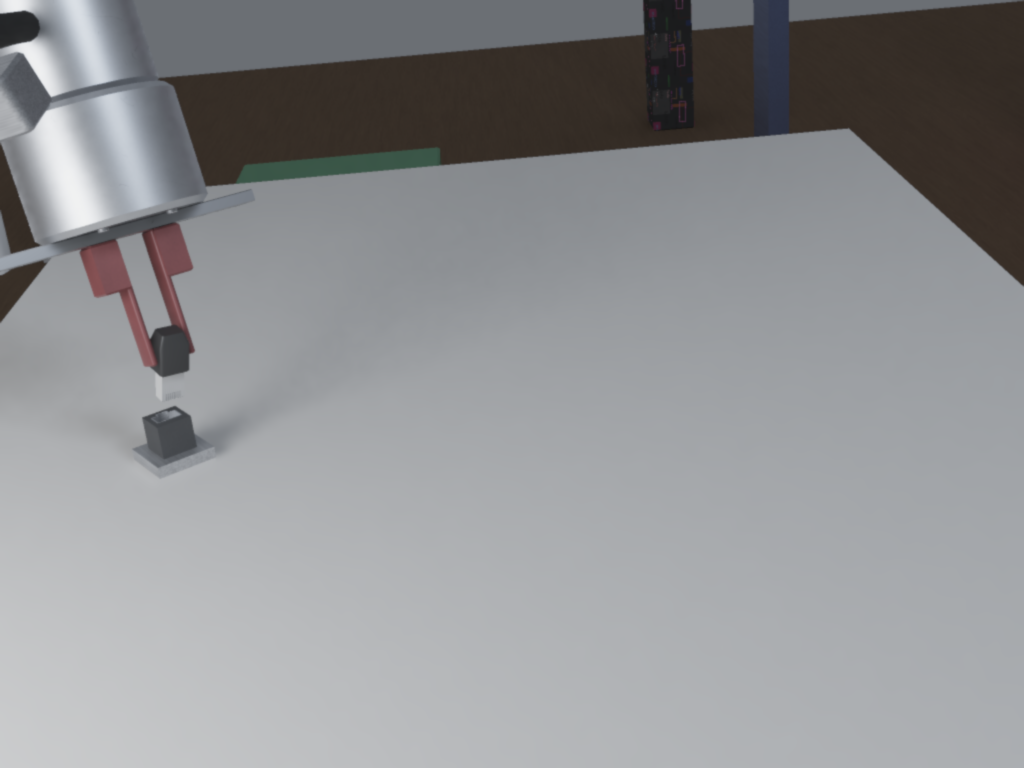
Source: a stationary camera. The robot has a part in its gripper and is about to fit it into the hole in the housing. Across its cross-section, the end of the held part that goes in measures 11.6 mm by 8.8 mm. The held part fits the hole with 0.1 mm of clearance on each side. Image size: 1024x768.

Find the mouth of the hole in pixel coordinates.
(166, 416)
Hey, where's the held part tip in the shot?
(170, 396)
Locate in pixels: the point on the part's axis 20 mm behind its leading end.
(169, 359)
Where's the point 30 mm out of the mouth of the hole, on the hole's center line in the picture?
(154, 359)
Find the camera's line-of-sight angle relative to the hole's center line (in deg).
66°
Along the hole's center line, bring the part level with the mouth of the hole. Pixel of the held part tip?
(173, 414)
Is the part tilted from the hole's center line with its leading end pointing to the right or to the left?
Left
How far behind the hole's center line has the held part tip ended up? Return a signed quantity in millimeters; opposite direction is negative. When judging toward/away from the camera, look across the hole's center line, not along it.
+1.3
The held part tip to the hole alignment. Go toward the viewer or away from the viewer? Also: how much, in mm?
Toward, 1.3 mm
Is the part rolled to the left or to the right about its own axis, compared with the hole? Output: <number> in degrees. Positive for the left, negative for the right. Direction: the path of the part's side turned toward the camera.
0
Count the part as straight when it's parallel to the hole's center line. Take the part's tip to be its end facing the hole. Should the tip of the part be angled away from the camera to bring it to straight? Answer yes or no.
no
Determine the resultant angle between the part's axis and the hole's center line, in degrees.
11°
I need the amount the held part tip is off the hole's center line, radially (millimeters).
3.9 mm
